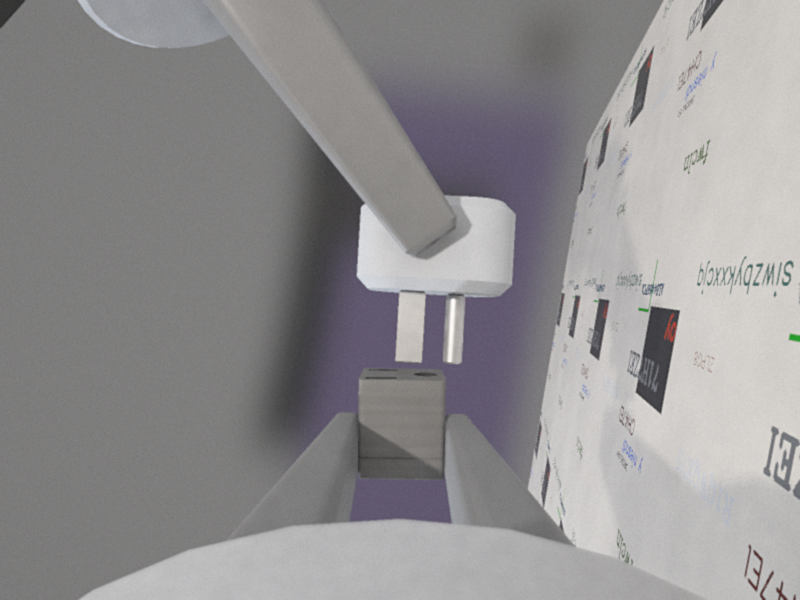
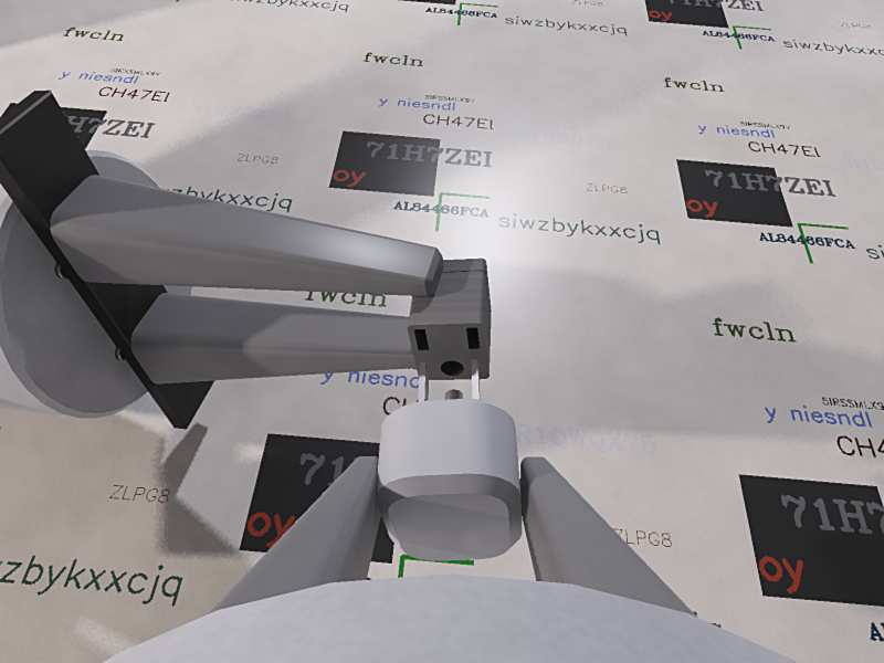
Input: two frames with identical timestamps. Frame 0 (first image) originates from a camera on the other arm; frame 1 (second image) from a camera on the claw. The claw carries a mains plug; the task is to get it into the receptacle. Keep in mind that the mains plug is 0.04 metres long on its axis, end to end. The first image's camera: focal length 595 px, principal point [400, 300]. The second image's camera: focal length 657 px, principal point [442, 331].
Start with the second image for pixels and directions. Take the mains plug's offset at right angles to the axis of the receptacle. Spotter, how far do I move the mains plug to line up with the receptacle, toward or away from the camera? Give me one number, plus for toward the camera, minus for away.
+6.6 mm

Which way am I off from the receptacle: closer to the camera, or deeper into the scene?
Deeper into the scene.

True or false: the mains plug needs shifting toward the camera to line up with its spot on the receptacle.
True

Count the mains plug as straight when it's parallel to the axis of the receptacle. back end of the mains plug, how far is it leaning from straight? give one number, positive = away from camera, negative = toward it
+2.0°

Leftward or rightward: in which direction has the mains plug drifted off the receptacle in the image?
Rightward

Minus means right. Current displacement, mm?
-1.1 mm

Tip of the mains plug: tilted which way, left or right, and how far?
3.8° to the left

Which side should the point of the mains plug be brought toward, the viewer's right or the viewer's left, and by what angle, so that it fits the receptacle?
The viewer's right, 3.8°
